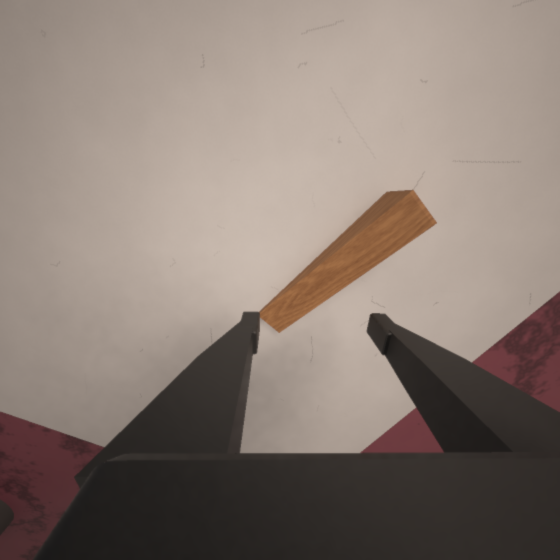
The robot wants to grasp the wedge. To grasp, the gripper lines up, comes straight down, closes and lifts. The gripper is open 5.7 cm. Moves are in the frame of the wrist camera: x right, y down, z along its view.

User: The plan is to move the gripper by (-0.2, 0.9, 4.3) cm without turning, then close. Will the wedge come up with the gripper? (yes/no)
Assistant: no
